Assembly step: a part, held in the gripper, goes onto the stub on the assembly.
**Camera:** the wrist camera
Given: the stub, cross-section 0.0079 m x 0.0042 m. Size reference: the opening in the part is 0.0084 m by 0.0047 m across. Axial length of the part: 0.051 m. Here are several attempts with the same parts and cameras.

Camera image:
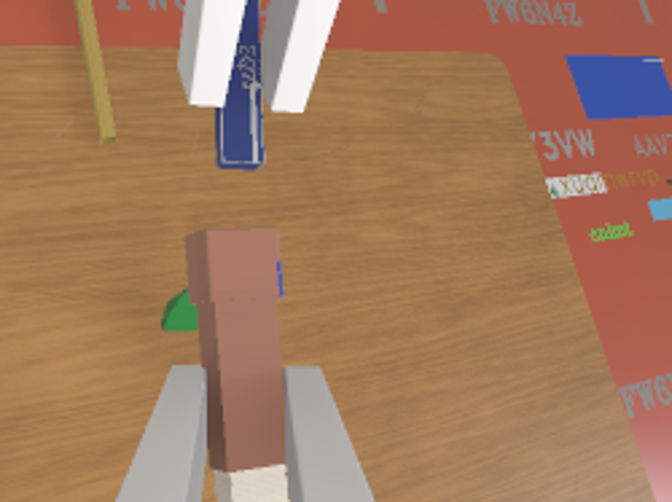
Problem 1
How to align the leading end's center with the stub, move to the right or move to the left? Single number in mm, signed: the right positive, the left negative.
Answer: 2.0
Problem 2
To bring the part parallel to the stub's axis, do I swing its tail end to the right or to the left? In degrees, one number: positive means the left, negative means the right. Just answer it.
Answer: 3
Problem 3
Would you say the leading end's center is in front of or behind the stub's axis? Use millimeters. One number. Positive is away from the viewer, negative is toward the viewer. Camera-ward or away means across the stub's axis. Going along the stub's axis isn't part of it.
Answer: -4.9
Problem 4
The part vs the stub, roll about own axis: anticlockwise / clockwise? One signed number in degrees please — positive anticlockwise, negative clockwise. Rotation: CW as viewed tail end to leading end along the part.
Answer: -9
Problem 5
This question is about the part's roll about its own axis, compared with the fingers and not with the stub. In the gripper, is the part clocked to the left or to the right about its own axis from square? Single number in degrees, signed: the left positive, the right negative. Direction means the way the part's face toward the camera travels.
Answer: -27
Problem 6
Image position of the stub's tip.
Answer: [240, 165]
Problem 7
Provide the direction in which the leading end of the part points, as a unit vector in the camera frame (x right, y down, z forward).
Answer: [-0.08, -1.00, 0.06]
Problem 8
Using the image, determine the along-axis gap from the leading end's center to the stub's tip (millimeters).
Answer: 12.2

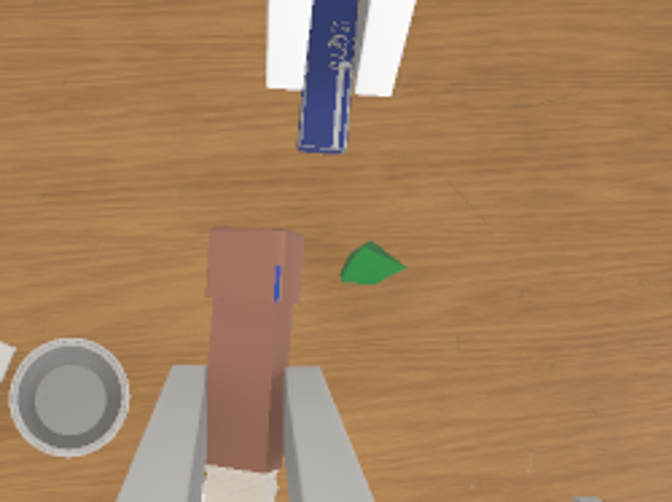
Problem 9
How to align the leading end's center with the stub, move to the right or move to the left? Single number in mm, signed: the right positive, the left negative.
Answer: 9.1
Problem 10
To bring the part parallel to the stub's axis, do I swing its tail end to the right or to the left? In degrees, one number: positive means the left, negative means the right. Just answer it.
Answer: 1
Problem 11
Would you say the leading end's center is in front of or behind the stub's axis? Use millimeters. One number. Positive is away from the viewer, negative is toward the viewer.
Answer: -1.9
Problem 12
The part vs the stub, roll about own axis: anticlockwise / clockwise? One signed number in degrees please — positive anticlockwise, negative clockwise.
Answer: 23
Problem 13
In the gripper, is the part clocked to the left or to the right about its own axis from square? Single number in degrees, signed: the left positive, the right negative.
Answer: 24
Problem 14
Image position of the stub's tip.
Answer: [321, 150]
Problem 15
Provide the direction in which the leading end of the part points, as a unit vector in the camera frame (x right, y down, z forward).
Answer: [0.07, -1.00, 0.03]
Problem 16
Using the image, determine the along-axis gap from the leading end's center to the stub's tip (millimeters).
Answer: 13.9

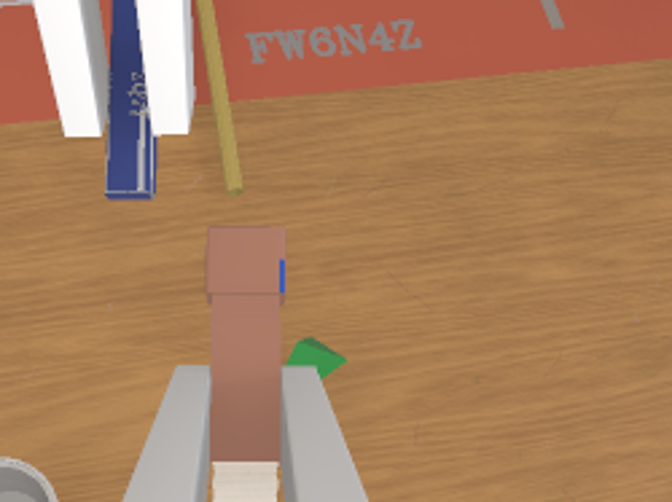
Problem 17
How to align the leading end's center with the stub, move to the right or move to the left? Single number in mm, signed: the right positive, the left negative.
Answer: -18.7
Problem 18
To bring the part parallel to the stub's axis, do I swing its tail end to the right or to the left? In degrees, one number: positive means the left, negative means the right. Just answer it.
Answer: -1
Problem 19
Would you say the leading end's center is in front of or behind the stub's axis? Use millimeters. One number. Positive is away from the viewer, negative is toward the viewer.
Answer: 5.7
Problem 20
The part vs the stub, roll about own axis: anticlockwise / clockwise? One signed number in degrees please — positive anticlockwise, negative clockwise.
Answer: -3
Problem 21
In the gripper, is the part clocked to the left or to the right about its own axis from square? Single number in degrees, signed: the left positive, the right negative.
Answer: 0
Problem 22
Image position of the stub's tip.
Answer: [130, 195]
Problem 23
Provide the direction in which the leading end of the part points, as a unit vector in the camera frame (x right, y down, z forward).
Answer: [0.01, -0.97, 0.25]
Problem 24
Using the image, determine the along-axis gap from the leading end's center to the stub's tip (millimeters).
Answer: 4.3

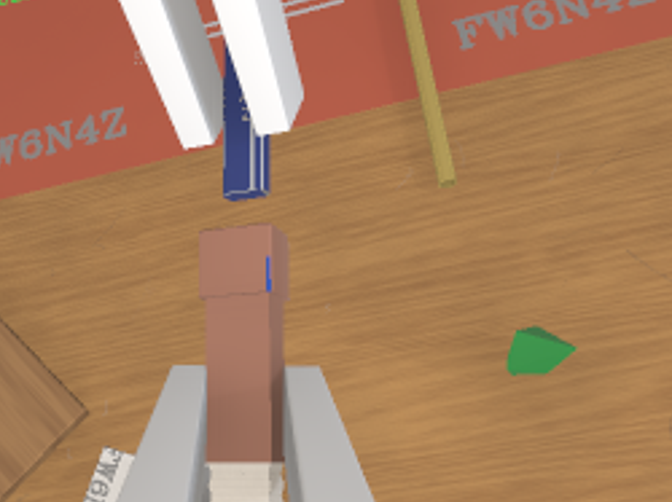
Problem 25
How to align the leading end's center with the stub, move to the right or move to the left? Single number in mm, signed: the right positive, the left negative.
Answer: 0.4
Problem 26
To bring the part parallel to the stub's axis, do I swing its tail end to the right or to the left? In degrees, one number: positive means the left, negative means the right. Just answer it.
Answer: 1
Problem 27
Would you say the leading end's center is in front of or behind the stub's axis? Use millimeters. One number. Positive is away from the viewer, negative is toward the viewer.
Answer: -3.7
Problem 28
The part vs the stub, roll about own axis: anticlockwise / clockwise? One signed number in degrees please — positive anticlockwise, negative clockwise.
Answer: -2
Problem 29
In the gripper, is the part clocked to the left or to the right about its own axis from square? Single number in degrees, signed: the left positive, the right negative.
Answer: 21
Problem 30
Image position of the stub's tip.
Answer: [246, 194]
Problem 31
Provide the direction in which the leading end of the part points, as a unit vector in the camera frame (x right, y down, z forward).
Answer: [-0.01, -0.98, 0.22]
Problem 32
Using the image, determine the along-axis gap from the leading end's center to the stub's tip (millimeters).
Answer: 8.0

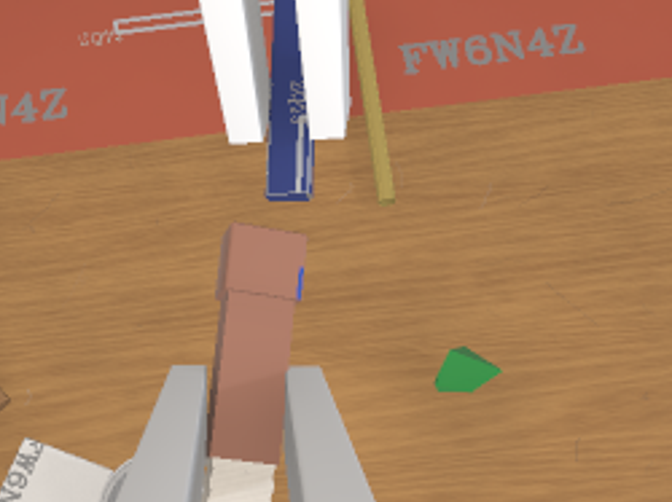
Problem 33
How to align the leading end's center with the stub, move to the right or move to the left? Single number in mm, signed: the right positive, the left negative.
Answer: 3.9
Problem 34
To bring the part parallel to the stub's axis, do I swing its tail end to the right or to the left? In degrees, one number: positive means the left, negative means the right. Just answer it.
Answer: -3
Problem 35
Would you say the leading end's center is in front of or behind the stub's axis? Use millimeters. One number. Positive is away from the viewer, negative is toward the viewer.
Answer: -1.7
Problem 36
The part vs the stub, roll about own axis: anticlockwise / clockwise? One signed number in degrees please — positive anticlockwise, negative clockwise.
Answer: -25
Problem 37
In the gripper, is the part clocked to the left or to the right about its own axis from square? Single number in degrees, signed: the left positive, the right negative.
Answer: -12
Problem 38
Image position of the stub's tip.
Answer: [289, 197]
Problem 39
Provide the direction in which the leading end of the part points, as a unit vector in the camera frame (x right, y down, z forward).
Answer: [0.11, -0.96, 0.26]
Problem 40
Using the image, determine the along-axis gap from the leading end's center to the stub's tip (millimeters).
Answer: 7.5

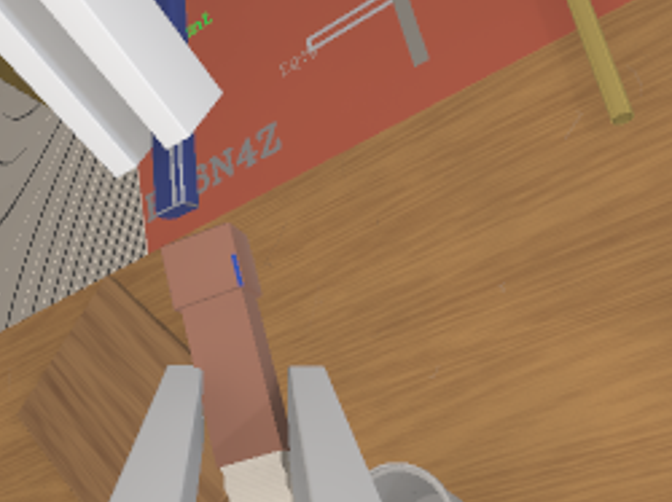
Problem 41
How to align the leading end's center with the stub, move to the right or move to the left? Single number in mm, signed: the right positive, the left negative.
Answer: -4.1
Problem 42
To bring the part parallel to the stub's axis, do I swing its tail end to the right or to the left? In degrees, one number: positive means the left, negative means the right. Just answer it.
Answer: 9
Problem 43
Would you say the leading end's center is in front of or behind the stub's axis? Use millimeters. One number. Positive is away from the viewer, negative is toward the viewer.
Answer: 3.9
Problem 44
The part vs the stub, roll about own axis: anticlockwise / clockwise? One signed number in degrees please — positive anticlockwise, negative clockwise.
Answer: -26
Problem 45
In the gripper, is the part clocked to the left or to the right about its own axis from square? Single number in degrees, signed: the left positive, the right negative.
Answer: 21
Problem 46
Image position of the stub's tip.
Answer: [177, 211]
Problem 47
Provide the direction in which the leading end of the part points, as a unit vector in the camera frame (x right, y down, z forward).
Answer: [-0.23, -0.92, 0.31]
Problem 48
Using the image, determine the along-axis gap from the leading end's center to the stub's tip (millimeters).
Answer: 4.1

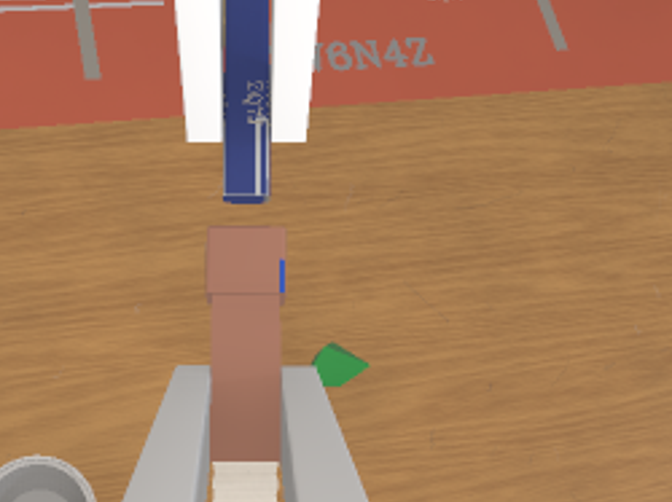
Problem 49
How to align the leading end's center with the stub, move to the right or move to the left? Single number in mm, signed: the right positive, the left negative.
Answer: 0.0
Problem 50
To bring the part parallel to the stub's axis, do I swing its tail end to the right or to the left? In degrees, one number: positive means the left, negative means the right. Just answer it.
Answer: 0
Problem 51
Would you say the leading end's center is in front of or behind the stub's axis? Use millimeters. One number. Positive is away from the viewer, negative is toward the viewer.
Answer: 0.0
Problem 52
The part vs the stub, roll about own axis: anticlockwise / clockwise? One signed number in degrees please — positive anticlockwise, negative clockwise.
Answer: 0
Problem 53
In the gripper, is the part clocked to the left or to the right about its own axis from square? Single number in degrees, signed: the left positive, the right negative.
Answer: 0
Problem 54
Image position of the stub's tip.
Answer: [246, 199]
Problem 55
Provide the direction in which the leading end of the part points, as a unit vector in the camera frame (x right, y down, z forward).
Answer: [0.01, -0.97, 0.25]
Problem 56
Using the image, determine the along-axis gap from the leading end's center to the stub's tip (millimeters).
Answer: 6.1

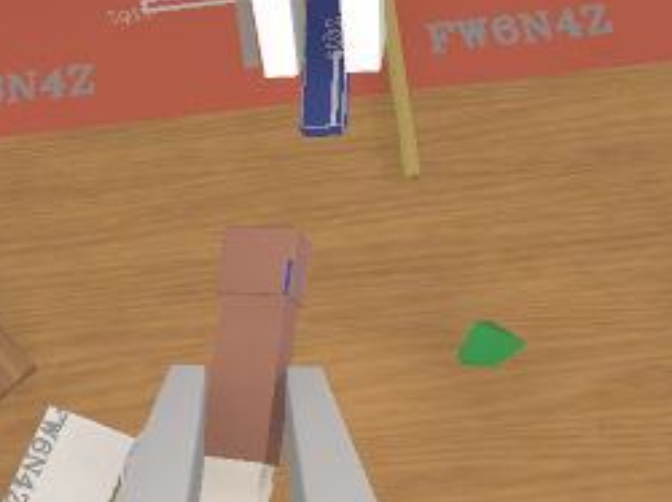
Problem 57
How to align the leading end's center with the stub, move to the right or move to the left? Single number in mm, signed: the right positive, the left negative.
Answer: 8.1
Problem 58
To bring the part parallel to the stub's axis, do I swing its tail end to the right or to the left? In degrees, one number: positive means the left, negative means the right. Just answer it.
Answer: -4
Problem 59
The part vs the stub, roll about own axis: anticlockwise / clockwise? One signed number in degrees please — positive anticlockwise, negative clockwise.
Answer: 6
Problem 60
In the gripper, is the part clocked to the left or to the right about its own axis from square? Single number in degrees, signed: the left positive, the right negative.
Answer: 20
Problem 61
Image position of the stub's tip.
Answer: [323, 131]
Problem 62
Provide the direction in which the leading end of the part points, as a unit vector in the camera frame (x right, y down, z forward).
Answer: [0.14, -0.95, 0.26]
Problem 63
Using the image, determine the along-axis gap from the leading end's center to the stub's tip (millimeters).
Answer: 19.5
